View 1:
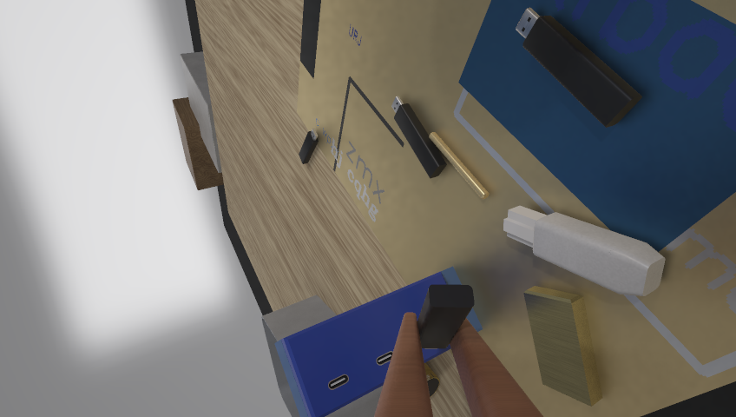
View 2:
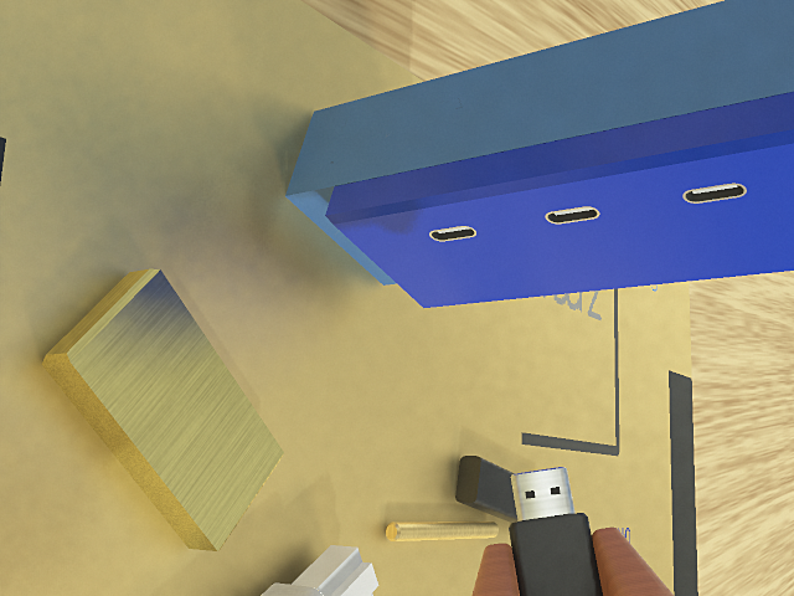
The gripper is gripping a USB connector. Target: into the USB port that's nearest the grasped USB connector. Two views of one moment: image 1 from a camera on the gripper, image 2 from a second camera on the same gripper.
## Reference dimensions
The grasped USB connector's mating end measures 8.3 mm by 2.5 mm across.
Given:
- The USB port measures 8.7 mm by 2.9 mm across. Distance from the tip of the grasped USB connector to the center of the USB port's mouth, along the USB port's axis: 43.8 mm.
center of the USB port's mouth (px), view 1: [385, 358]
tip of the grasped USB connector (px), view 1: [427, 345]
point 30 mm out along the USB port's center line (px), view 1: [414, 354]
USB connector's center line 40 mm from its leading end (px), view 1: [446, 306]
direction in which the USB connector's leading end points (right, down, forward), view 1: [0.00, 0.55, 0.84]
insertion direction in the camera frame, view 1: [-0.33, 0.37, 0.87]
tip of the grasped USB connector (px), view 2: [538, 471]
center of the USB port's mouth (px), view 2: [572, 215]
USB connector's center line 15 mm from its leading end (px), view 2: [557, 576]
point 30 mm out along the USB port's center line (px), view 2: [545, 378]
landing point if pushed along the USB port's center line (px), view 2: [578, 223]
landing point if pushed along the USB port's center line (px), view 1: [383, 352]
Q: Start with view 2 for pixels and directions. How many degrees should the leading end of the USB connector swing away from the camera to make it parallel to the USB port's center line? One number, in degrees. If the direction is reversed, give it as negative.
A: 9
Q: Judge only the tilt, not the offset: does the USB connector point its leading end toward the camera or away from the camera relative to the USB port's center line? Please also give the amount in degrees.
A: toward, 9°
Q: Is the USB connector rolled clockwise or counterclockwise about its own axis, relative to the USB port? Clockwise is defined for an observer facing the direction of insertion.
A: clockwise
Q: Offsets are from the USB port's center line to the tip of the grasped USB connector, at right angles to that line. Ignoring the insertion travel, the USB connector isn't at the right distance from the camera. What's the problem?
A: It's too far from the camera.
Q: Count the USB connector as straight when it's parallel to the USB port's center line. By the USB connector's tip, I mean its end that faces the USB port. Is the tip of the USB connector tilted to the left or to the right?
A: The tip is tilted to the left.
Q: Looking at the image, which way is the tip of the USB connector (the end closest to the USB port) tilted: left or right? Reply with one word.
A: left
